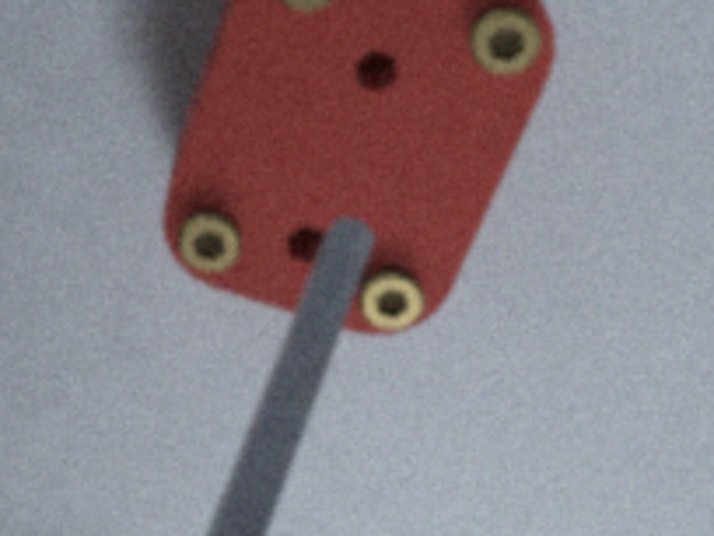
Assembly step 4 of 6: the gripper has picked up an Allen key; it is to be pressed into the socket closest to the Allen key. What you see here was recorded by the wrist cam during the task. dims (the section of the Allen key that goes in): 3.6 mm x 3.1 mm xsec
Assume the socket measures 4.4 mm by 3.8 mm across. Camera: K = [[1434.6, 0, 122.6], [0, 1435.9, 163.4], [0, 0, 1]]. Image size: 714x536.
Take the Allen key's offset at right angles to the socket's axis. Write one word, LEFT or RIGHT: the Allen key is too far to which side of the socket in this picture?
LEFT

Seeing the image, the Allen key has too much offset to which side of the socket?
The left

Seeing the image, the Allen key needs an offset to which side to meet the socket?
The right

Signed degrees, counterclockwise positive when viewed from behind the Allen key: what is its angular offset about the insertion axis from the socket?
+19

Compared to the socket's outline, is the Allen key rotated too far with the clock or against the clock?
against

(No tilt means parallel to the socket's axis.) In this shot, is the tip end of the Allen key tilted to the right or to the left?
It's tilted to the right.

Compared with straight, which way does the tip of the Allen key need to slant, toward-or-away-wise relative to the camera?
Away from the camera

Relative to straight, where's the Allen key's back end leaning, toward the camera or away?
It's leaning away from the camera.
